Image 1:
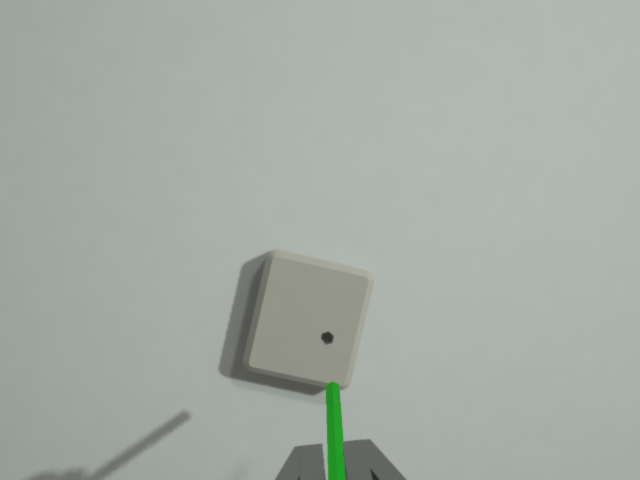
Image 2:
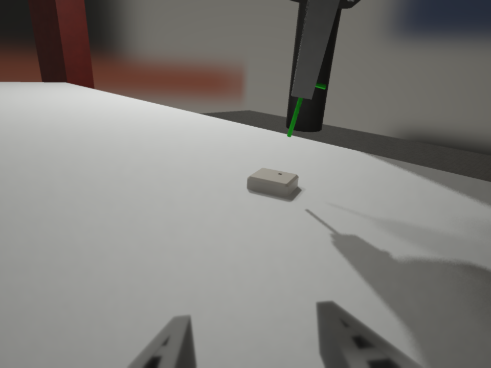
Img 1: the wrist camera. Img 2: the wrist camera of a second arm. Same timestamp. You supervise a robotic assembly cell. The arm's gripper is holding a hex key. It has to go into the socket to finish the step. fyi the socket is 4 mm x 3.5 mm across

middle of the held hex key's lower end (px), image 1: [332, 387]
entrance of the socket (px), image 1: [327, 338]
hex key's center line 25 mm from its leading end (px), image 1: [336, 459]
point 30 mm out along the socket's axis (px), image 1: [335, 367]
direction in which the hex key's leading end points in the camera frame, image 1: [0.00, -0.22, 0.98]
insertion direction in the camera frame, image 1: [-0.05, -0.03, 1.00]
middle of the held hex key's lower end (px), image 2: [288, 136]
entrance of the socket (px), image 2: [280, 174]
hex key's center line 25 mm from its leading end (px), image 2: [298, 105]
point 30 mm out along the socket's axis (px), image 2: [283, 138]
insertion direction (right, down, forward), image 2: [-0.06, 0.93, 0.36]
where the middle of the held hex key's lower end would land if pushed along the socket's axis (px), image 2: [284, 174]
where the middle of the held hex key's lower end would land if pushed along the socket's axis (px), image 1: [324, 352]
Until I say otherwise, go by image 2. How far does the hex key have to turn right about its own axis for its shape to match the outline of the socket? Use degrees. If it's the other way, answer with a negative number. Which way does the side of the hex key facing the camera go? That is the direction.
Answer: -18
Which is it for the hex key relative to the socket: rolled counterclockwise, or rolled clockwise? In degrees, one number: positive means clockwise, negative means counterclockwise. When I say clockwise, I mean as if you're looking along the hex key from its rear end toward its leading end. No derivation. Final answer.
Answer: -18
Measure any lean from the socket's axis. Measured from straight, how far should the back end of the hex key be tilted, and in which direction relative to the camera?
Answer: 4°, away from the camera
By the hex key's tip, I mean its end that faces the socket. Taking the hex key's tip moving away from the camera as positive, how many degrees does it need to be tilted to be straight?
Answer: -4°
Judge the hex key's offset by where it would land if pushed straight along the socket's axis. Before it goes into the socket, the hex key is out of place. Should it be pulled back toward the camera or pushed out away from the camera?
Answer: Pushed out
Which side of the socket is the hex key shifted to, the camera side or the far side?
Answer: The camera side, 1.1 mm.
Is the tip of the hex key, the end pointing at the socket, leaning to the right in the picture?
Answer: No
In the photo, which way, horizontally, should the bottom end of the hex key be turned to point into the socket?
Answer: Right
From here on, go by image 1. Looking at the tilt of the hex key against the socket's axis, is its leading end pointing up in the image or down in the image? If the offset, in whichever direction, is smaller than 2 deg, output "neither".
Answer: up
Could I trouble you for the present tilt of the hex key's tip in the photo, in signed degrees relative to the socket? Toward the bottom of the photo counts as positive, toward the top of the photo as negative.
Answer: -11°
